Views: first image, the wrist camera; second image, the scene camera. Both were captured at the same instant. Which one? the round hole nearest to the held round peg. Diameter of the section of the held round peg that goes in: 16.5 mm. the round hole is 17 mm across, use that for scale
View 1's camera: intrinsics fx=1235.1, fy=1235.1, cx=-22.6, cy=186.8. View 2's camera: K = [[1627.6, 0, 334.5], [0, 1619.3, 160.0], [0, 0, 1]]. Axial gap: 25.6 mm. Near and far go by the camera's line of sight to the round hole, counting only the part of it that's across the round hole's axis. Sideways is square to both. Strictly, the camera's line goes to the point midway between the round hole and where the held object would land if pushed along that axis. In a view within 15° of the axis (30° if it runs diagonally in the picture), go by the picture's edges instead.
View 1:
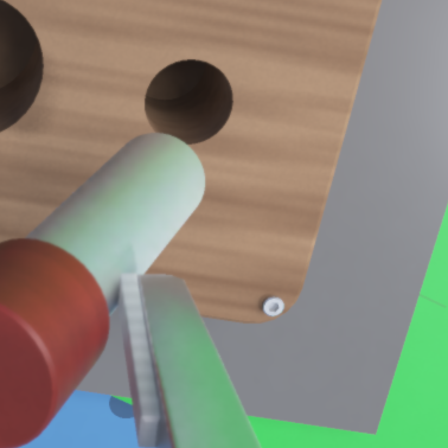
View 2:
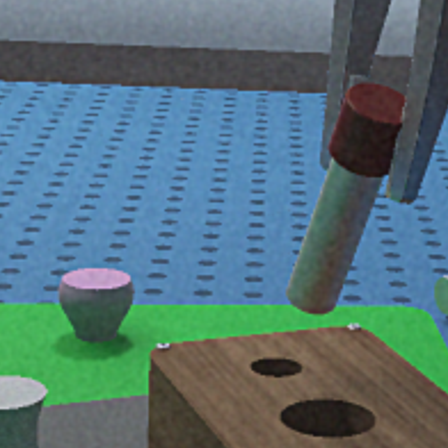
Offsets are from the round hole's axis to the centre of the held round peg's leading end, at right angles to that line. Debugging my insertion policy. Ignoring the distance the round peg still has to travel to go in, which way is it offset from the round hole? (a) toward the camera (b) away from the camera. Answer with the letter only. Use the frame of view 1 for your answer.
b
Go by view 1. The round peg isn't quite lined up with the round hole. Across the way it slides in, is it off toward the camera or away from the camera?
away
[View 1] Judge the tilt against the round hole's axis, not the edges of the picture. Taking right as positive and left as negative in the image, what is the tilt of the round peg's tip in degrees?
22°
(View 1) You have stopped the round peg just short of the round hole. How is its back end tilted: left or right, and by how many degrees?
Left, 22°
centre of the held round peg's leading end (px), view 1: [158, 178]
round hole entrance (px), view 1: [188, 102]
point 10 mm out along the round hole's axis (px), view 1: [196, 117]
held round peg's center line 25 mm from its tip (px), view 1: [111, 228]
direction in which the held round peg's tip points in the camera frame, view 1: [0.42, -0.32, 0.85]
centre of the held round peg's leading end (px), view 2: [311, 297]
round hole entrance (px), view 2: [276, 367]
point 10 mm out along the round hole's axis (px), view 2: [277, 338]
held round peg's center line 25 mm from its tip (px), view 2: [332, 237]
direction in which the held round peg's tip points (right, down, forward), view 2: [-0.28, 0.79, 0.54]
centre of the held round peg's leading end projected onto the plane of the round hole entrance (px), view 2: [307, 373]
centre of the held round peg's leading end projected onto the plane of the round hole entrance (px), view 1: [141, 134]
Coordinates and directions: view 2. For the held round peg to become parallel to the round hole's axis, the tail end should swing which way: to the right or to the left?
left
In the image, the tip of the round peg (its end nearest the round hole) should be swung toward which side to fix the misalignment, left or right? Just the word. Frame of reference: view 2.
right
